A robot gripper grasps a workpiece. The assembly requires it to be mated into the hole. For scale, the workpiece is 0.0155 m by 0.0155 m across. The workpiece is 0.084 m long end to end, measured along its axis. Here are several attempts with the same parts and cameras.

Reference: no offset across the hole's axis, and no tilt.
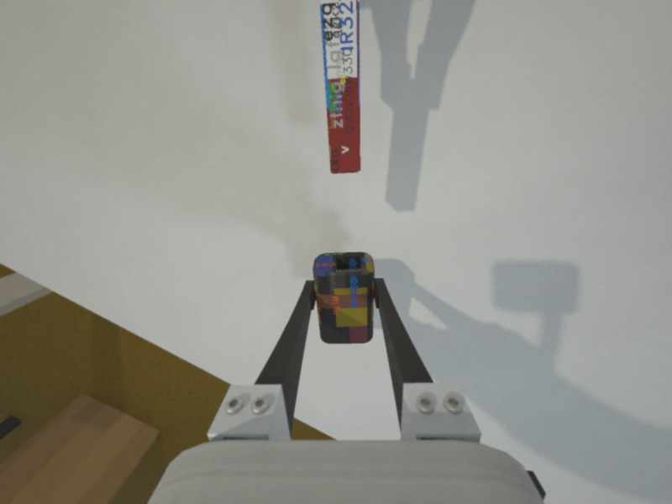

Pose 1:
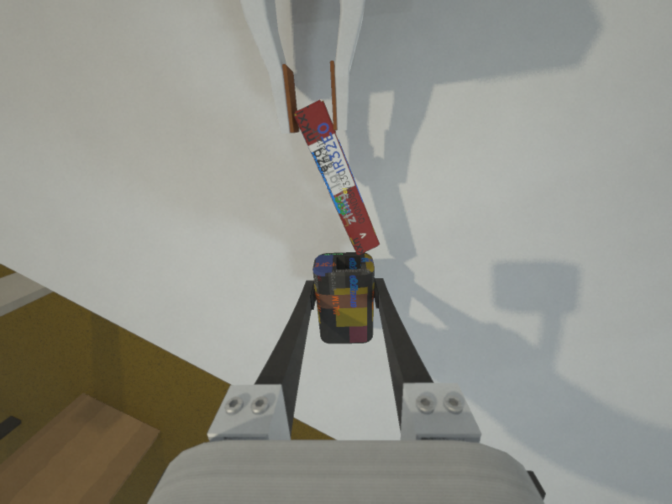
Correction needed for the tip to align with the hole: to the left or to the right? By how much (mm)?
left, 11.3 mm
